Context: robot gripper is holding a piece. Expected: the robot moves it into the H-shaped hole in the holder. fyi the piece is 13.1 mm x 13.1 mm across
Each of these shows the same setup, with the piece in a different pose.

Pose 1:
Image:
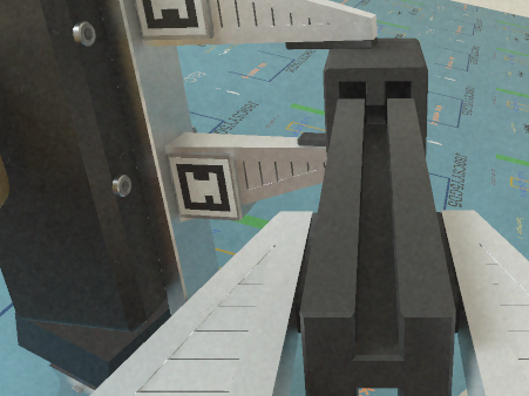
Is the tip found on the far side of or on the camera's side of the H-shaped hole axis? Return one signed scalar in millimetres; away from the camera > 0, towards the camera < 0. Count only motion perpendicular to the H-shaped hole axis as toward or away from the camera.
0.0
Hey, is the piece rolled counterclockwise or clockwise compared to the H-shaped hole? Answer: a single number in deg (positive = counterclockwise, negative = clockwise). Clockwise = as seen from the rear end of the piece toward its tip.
0.0
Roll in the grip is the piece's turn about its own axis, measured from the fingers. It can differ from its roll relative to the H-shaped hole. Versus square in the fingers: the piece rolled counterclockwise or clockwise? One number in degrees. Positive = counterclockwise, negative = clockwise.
0.0
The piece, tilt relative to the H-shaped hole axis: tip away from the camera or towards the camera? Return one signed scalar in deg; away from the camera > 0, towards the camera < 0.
0.0

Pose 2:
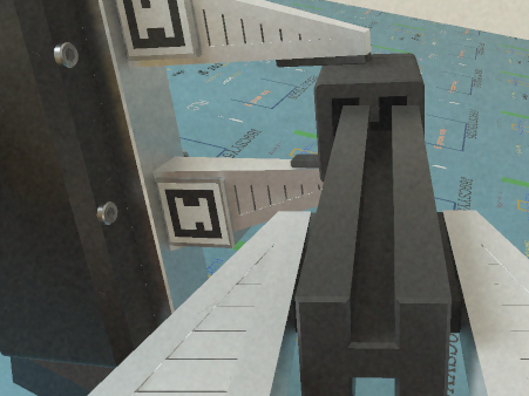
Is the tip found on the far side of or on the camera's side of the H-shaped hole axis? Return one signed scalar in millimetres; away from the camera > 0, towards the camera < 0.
0.5
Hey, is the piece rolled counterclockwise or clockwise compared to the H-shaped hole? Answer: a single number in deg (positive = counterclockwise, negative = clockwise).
-1.3
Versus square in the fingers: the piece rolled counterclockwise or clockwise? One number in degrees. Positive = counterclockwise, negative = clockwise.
0.0
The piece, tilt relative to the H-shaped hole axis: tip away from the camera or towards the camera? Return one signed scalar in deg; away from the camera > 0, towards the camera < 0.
0.0

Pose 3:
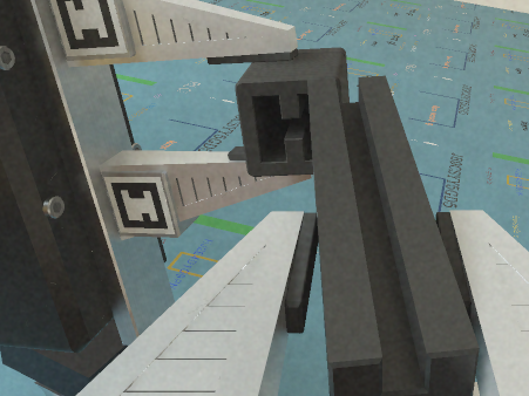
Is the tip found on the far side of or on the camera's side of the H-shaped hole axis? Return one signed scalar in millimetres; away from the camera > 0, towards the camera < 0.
-8.8
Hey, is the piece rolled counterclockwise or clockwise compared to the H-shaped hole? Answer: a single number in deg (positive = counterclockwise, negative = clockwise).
-2.4
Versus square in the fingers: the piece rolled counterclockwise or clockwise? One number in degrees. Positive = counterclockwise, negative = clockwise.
-0.6
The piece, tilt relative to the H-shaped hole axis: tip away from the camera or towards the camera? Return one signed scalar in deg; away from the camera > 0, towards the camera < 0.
-6.5

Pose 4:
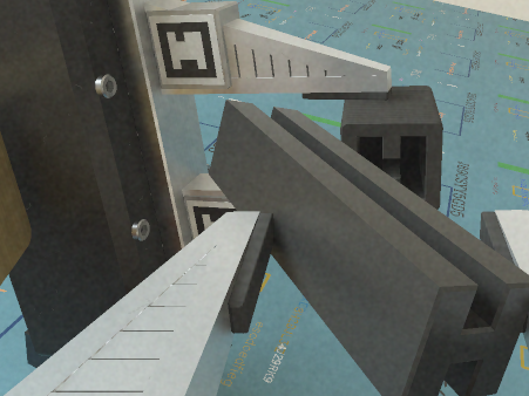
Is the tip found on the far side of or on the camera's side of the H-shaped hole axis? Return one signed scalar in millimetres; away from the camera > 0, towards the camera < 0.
-6.2
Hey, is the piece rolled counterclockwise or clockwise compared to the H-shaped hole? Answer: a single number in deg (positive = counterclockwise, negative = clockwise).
-19.3
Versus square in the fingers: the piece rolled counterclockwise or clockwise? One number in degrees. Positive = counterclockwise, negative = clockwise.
-19.7

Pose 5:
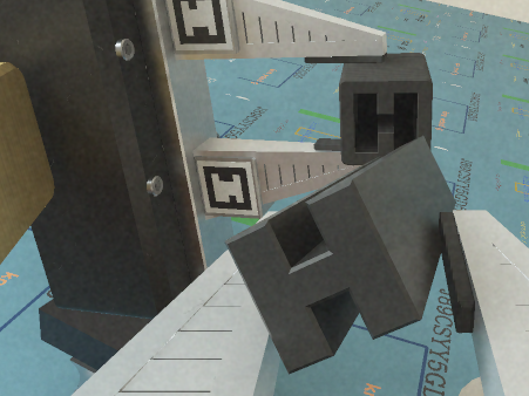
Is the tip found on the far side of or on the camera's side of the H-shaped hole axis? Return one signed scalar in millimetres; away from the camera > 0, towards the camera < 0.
3.4
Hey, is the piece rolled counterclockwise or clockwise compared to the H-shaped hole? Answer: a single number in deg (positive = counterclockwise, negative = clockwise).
27.9
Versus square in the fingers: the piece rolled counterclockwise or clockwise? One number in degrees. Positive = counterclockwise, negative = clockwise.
26.1
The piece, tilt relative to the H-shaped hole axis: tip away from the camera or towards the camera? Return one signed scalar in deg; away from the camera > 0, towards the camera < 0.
18.2
